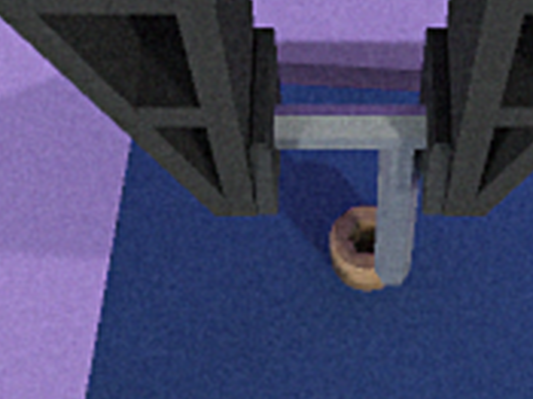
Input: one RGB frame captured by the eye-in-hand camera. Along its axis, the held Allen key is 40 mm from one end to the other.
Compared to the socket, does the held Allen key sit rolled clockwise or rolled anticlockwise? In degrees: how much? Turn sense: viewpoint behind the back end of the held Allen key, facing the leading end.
4° anticlockwise
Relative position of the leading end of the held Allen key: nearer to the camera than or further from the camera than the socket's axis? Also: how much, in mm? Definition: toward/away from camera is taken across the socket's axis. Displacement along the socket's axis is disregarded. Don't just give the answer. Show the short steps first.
Leading end at (391, 271), socket at (367, 237)
Gap along the axis ≈ 3.1 mm
Pushed straight in, it lands at (391, 280)
Its miss has a component of 41.5 px nearer to the camera
Scale that way ≈ 6.86 px/mm
Offset = 41.5 / 6.86 = 6.0 mm
Answer: 6.0 mm nearer
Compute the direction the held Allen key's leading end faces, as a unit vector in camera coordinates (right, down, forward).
[0.00, 0.49, 0.87]
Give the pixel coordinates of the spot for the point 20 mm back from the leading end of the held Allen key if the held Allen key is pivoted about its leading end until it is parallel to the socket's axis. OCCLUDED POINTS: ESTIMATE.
(396, 204)
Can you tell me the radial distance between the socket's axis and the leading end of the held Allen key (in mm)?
7.0
